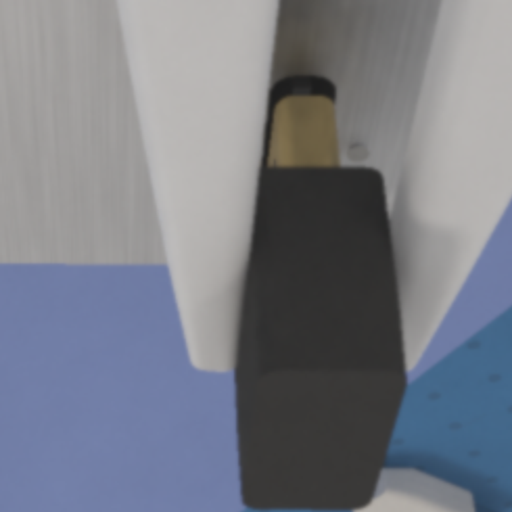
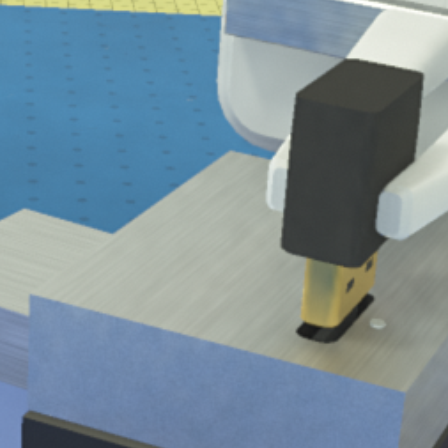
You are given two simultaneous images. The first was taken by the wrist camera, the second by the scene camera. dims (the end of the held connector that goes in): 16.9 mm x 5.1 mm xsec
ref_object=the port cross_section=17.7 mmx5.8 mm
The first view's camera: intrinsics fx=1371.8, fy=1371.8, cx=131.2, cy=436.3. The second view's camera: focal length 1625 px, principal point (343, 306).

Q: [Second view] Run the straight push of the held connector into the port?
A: Yes. It's lined up and straight, so push it straight in.
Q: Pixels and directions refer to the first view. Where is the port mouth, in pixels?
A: (294, 150)
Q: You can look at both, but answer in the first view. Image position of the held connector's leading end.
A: (296, 165)
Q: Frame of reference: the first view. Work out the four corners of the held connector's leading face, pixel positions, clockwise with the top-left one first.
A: (276, 93), (337, 93), (313, 229), (259, 228)
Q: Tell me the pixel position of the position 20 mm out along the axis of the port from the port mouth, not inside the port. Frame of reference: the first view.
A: (309, 326)
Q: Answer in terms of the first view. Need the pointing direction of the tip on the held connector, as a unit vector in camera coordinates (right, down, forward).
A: [0.01, -0.84, 0.55]
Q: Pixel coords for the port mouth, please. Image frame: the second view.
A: (336, 314)
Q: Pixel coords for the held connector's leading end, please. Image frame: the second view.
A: (338, 301)
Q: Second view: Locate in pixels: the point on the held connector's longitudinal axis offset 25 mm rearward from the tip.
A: (357, 121)
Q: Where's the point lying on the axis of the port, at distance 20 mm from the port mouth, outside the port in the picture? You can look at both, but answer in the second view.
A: (352, 172)
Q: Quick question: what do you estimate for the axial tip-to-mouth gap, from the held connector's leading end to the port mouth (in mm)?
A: 1.9 mm
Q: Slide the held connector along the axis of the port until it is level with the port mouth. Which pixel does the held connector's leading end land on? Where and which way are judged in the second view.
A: (336, 314)
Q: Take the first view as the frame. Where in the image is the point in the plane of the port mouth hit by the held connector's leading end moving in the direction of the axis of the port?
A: (294, 150)
